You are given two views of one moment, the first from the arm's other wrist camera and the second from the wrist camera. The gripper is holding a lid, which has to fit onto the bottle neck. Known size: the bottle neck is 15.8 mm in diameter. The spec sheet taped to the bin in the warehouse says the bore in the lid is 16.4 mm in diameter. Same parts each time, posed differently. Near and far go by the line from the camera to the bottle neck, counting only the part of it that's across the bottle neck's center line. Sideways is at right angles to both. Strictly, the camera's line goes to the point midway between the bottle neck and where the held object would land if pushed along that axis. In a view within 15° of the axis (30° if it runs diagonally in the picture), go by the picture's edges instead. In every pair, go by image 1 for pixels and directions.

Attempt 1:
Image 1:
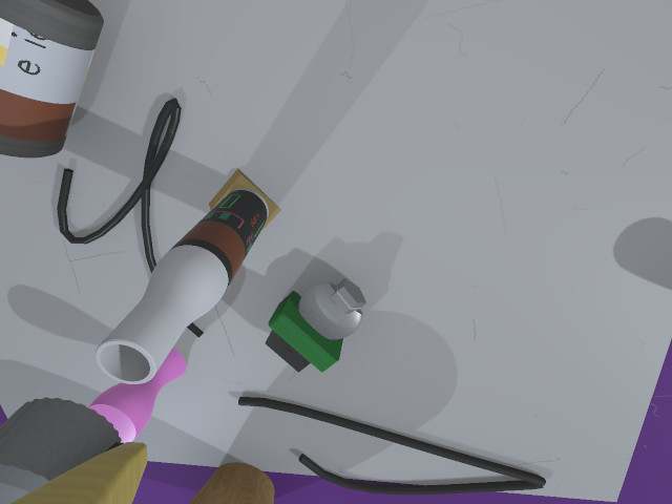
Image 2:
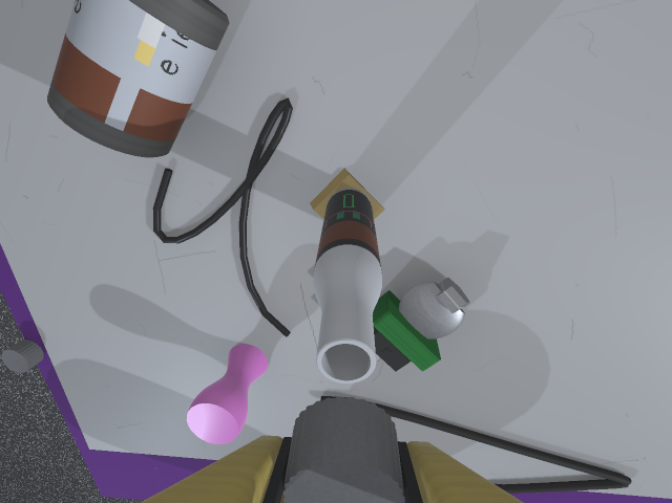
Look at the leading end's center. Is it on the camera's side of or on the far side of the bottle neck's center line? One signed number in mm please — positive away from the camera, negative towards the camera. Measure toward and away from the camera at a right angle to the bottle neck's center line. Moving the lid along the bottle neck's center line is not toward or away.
0.0
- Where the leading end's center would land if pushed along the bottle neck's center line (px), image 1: (125, 363)
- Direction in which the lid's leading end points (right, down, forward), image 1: [0.04, -0.45, 0.89]

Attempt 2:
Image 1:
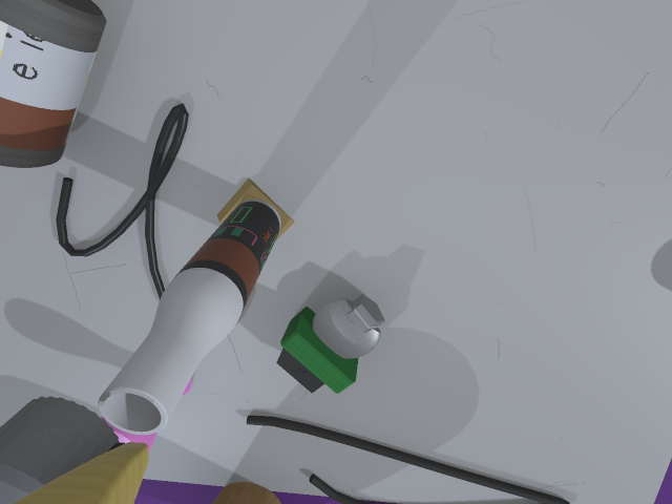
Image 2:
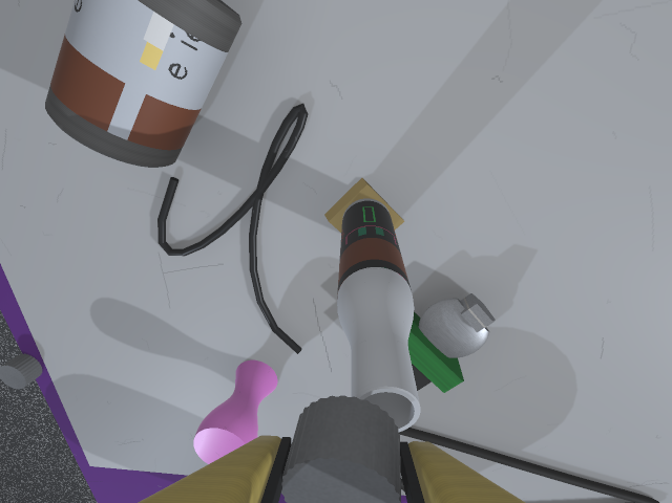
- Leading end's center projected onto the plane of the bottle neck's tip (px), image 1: (93, 407)
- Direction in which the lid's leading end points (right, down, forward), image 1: [0.14, -0.43, 0.89]

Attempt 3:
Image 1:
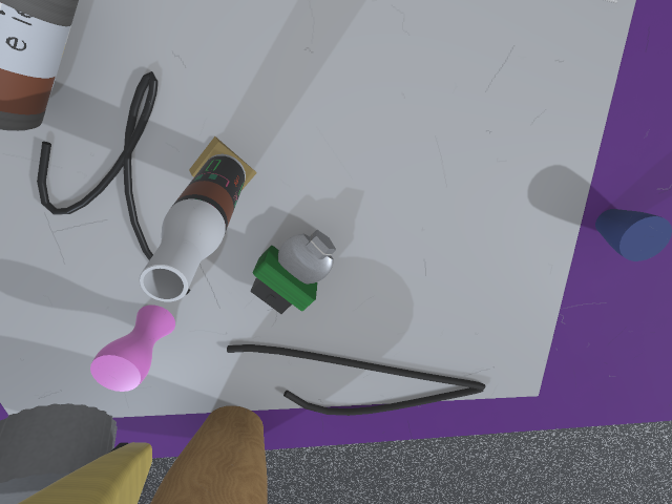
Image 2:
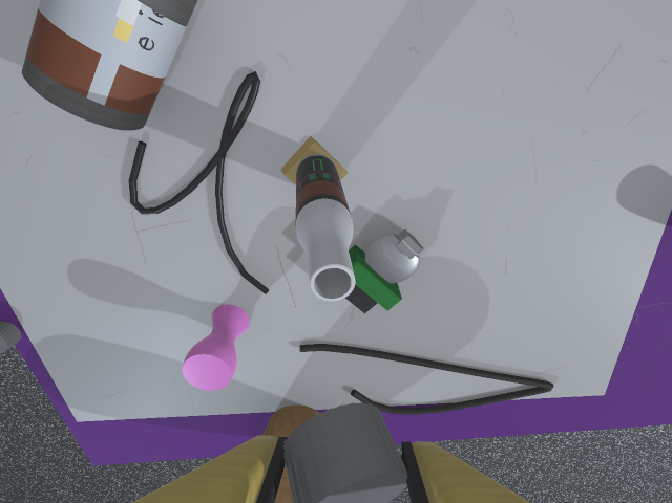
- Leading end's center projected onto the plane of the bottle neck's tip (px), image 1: (149, 283)
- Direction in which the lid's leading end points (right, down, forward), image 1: [-0.32, -0.59, 0.74]

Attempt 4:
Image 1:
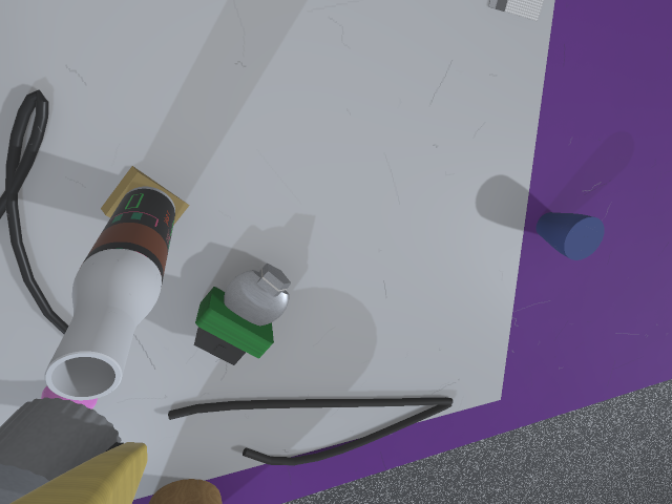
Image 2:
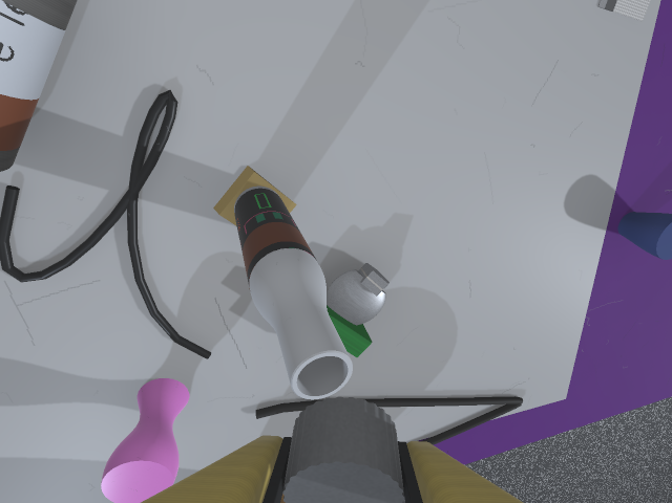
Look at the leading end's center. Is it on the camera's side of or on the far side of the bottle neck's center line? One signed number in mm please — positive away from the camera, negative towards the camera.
+1.2
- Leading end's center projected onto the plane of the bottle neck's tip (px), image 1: (88, 381)
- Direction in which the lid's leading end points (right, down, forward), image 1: [0.04, -0.45, 0.89]

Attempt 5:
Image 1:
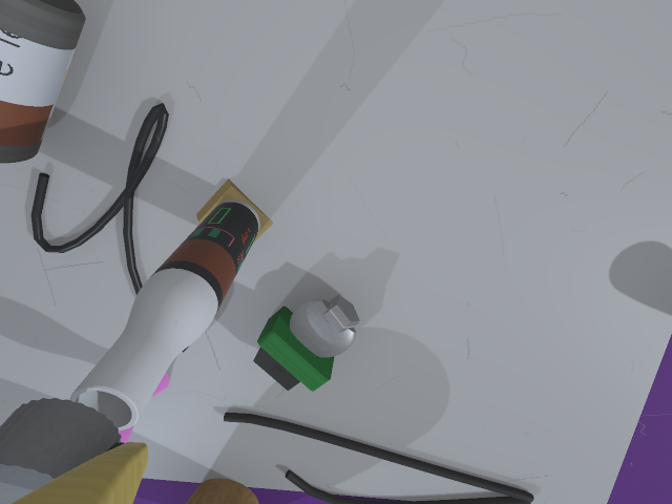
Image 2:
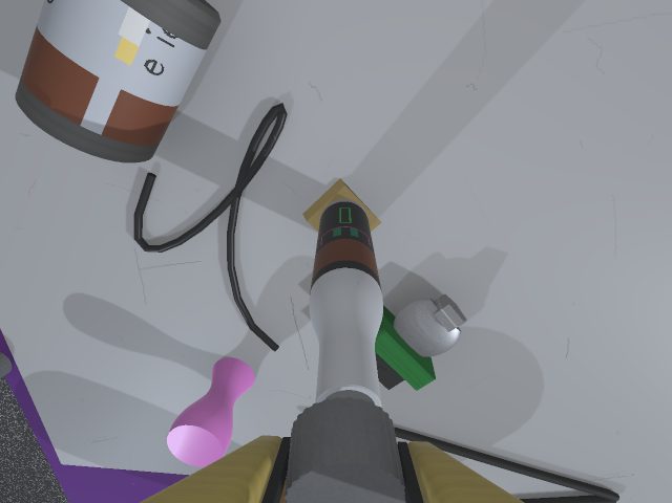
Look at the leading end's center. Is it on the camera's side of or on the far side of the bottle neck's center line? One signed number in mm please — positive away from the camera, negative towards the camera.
-1.7
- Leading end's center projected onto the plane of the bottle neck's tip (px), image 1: (93, 400)
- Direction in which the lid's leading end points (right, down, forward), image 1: [-0.03, -0.46, 0.89]
